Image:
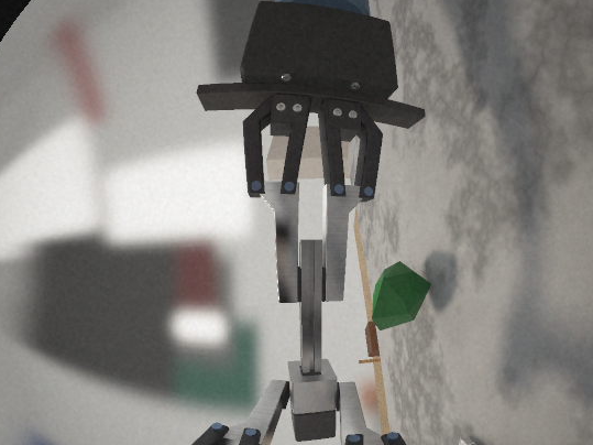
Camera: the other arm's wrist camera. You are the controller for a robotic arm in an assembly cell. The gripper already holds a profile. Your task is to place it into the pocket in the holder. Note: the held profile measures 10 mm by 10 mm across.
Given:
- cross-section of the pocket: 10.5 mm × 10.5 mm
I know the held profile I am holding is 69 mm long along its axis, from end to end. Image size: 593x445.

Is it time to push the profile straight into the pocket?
Yes. It's lined up and straight, so push it straight in.
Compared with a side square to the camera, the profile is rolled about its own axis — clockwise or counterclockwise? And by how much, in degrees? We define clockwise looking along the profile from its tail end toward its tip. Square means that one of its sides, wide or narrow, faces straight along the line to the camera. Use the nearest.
Unclear from this view: somewhere between 9.0° clockwise and 19.0° counterclockwise. I'd look again from closer, or from another side.
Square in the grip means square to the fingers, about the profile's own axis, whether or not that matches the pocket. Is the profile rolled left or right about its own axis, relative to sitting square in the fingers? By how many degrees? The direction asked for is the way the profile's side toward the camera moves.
Unclear from this view: somewhere between 10.0° left and 19.0° right. A closer look or another angle would help.
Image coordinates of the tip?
(310, 367)
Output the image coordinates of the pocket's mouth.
(310, 370)
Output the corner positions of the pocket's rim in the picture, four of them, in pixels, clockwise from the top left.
(300, 366), (318, 364), (322, 373), (302, 375)
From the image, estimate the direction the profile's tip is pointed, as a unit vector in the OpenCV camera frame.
[-0.02, 1.00, 0.07]
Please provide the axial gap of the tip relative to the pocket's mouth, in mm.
1.6 mm
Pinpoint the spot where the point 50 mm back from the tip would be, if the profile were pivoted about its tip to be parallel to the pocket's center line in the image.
(310, 278)
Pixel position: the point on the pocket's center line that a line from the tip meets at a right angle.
(310, 367)
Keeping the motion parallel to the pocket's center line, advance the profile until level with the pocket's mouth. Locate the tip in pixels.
(310, 370)
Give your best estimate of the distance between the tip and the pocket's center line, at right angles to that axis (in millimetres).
0.0 mm
